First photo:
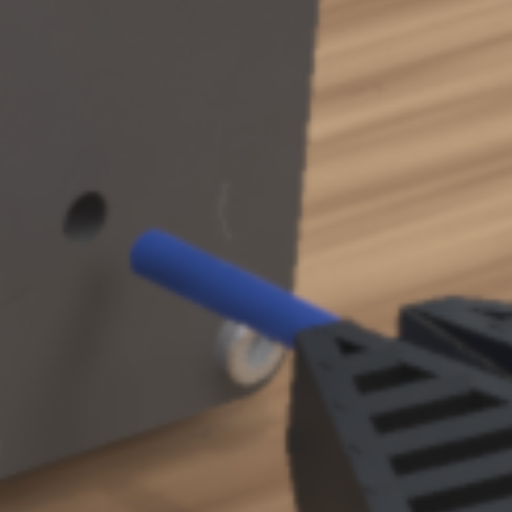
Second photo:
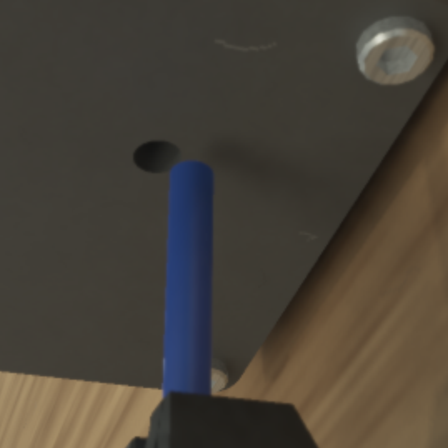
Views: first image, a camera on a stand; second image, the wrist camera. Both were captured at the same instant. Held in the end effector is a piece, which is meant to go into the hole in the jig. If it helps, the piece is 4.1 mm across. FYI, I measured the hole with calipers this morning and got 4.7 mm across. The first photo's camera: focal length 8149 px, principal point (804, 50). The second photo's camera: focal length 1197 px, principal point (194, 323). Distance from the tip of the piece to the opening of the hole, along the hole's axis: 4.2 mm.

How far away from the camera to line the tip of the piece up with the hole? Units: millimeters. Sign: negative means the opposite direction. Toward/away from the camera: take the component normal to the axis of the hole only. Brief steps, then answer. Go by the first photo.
The first photo: tip at (147, 252), hole at (85, 218)
The second photo: tip at (191, 172), hole at (157, 157)
Let g be the gap along the axis, d the offset away from the first photo's camera, and s the offset downward in the first photo
s ≈ 0.2 mm
In the first photo it looks 5.7 mm out along the axis: 0.75 g + 0.66 d = 5.7
In the second photo it looks 1.6 mm out along the axis: 0.75 g - 0.42 d + 0.52 s = 1.6
Solving: g = 4.2 mm, d = 3.9 mm
Final answer: -3.9
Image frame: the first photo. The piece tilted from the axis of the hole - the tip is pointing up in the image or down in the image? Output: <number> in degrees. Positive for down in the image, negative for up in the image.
1
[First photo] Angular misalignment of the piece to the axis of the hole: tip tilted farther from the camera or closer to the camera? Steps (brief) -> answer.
If it were straight, the piece would be seen about 49° from end-on
It's seen about 45° from end-on
Its rear end leans 49 - 45 = 4° closer to the camera, so its tip points farther from the camera
Final answer: farther
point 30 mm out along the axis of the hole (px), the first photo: (339, 349)
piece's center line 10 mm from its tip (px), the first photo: (226, 290)
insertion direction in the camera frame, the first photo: [-0.72, -0.33, 0.61]
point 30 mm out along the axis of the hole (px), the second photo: (171, 429)
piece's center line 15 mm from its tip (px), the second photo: (188, 308)
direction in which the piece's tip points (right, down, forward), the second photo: [0.02, -0.85, 0.53]
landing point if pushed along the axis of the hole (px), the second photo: (189, 139)
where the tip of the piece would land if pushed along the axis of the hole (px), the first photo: (112, 234)
